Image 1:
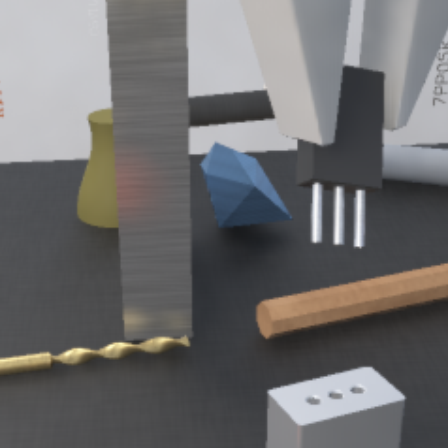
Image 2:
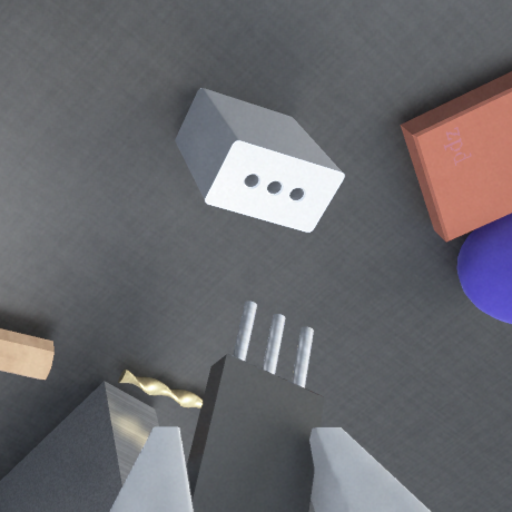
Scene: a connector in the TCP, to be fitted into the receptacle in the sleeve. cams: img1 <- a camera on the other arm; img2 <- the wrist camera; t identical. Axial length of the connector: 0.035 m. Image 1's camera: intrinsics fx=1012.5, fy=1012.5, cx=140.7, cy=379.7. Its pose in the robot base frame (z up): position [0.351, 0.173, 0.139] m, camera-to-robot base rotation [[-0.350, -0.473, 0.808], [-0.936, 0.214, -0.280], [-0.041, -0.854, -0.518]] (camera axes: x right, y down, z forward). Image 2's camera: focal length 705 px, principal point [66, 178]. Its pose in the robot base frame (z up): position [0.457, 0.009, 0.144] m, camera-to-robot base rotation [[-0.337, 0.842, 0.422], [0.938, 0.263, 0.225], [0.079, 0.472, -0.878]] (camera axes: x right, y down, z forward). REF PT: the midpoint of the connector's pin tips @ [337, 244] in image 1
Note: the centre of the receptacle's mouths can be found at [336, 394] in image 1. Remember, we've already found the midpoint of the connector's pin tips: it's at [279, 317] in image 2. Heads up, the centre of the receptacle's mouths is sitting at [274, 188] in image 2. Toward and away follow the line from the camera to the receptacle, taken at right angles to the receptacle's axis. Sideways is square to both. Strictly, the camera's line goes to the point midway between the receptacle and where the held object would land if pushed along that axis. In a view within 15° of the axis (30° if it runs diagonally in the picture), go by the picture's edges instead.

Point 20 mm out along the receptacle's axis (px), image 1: [342, 307]
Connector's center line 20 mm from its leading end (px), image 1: [340, 145]
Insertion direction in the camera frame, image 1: [0.04, 0.85, 0.52]
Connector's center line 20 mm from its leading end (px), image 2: [256, 432]
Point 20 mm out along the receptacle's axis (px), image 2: [314, 245]
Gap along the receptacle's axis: 28 mm
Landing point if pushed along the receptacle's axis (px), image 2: [230, 226]
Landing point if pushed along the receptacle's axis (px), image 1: [330, 366]
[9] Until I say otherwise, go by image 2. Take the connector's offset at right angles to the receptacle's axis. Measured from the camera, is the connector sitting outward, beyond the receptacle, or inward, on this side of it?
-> Outward
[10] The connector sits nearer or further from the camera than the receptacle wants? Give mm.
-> Further, 3 mm.
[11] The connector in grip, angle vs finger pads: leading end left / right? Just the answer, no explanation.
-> Right
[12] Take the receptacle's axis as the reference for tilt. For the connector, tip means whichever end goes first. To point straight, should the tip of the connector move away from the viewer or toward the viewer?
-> away
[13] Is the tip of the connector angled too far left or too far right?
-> Too far right
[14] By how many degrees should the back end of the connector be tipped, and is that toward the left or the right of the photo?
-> 33°, toward the right.
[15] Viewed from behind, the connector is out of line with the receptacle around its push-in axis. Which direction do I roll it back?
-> Clockwise
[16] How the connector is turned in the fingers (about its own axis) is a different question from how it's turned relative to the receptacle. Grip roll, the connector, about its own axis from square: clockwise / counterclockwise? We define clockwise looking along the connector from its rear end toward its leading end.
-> Clockwise
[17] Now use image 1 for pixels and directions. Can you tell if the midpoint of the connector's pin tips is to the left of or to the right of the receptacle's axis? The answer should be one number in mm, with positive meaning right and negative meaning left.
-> -2
